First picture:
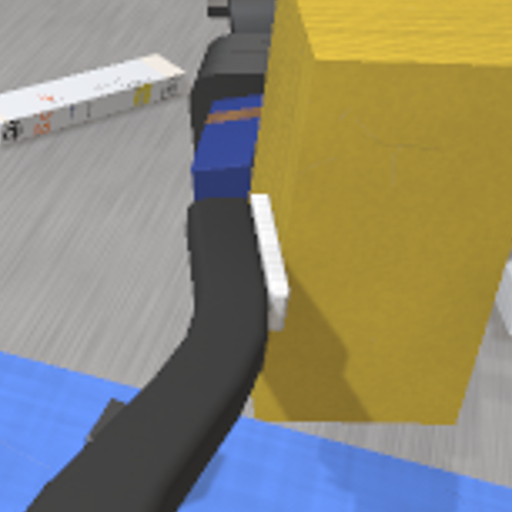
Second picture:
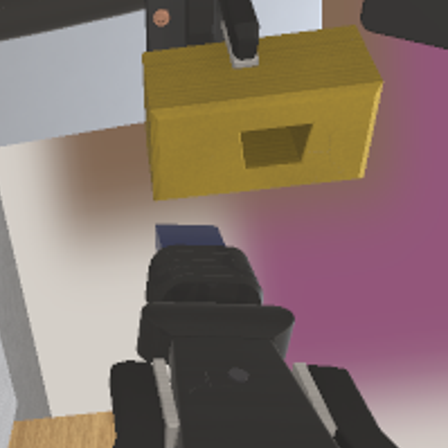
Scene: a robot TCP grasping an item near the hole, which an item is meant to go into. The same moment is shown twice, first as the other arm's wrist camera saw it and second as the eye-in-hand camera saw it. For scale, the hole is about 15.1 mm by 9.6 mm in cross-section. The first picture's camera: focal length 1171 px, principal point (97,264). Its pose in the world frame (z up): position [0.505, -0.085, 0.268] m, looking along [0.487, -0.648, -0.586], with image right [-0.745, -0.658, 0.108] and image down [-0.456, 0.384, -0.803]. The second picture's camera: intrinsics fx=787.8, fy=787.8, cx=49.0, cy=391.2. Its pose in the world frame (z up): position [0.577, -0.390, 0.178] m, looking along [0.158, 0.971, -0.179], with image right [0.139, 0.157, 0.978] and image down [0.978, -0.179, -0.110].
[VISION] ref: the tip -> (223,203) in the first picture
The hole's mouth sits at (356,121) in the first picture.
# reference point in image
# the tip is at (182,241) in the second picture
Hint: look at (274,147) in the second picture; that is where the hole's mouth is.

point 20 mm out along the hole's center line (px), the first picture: (329,45)
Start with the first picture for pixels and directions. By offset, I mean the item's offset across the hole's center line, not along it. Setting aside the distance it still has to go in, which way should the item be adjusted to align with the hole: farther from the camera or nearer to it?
Nearer
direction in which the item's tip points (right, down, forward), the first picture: [-0.25, 0.62, -0.74]
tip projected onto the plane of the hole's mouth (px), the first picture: (231,256)
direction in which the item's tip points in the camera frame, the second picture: [-0.01, -0.59, 0.80]
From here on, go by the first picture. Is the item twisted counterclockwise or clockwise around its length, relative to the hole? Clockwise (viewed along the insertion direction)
clockwise
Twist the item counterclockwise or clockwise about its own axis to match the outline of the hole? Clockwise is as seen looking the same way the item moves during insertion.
counterclockwise
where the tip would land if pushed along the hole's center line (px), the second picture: (177,206)
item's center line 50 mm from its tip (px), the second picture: (226,368)
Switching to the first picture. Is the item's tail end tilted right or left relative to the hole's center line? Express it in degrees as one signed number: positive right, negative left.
15
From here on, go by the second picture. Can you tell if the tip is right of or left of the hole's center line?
left
